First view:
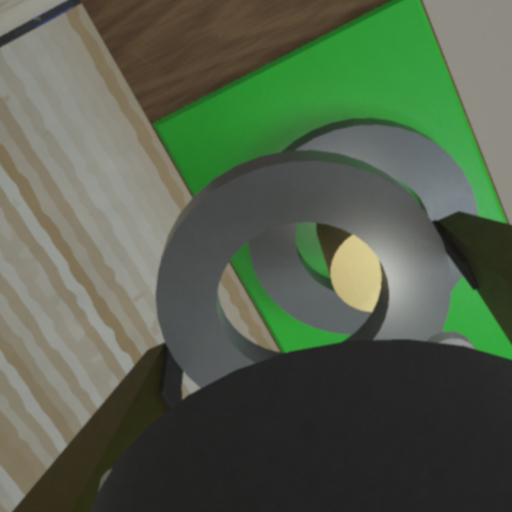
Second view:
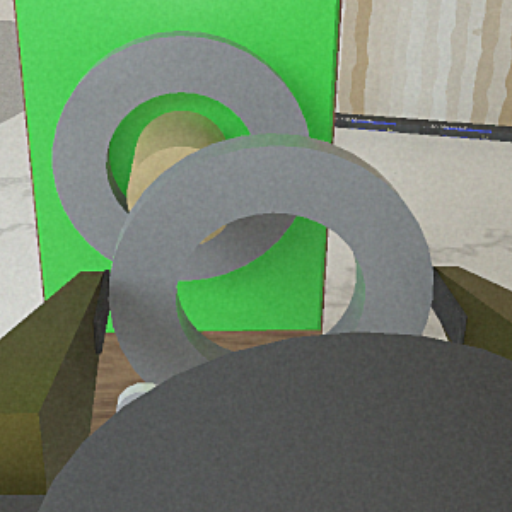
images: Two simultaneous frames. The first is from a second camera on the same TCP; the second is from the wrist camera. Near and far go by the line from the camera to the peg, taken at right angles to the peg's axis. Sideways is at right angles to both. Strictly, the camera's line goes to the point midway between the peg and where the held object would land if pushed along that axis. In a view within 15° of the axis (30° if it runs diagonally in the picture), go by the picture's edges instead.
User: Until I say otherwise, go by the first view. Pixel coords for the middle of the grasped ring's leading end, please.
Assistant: (299, 284)
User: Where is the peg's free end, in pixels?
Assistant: (378, 270)
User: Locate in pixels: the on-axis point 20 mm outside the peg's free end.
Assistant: (402, 321)
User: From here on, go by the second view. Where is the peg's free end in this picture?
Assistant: (181, 198)
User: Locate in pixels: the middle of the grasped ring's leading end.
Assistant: (266, 279)
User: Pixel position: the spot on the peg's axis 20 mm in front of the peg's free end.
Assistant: (180, 246)
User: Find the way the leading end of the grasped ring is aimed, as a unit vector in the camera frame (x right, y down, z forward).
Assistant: [0.01, -0.36, 0.93]
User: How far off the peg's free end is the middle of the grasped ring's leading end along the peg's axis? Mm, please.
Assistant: 11.6 mm
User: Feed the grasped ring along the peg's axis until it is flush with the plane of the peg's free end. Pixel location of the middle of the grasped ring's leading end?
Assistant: (259, 249)
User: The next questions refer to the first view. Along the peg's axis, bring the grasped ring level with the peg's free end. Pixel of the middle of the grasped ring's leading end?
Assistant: (293, 257)
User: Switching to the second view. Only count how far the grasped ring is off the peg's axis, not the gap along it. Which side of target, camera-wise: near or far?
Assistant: Far.
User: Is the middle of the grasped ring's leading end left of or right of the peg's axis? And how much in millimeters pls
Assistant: Right, 13.4 mm
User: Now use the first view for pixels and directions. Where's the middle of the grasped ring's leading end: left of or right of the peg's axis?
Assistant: Left
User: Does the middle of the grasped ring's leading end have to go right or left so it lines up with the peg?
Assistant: Right
